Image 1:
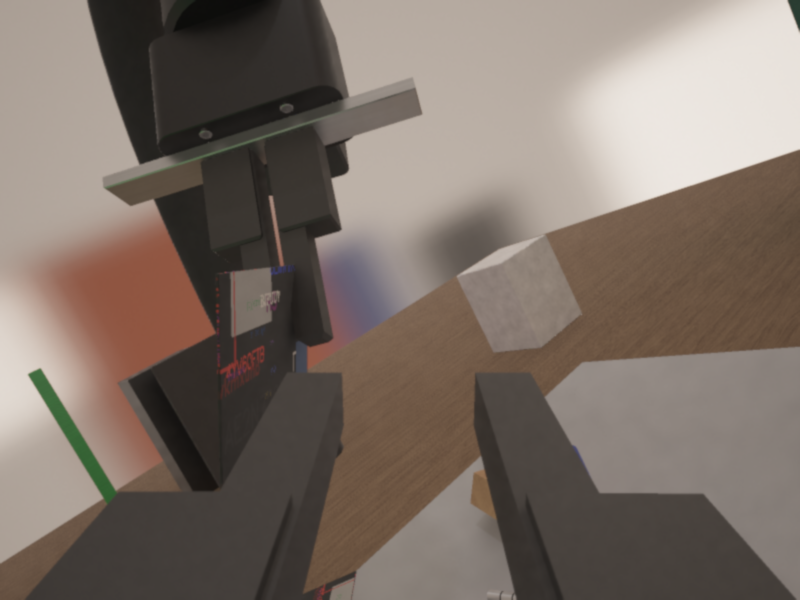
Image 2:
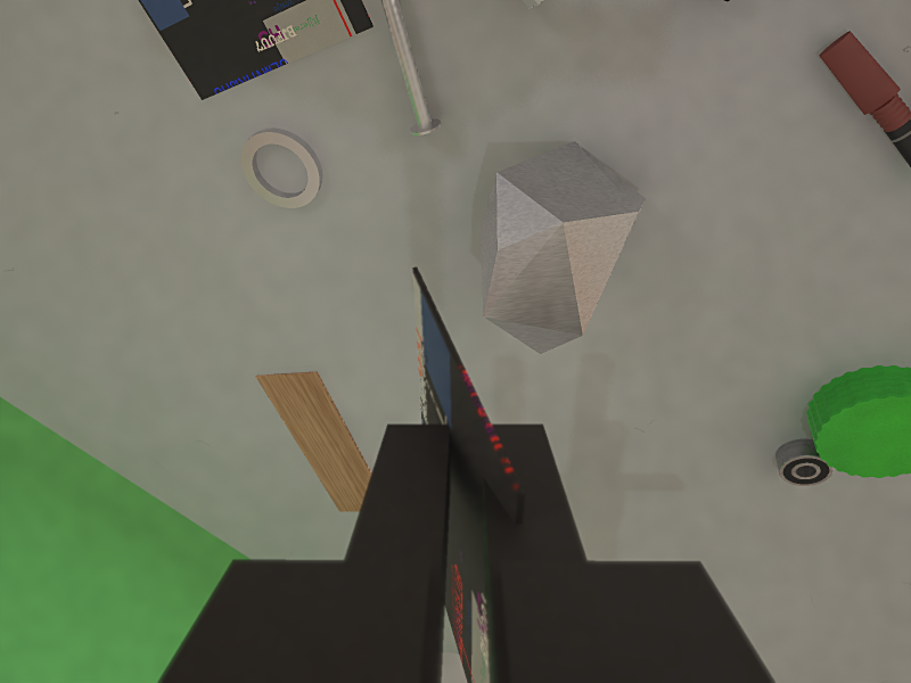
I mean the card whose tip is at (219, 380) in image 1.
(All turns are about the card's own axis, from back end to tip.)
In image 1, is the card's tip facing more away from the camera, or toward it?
Toward
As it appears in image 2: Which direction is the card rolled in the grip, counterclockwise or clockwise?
Counterclockwise
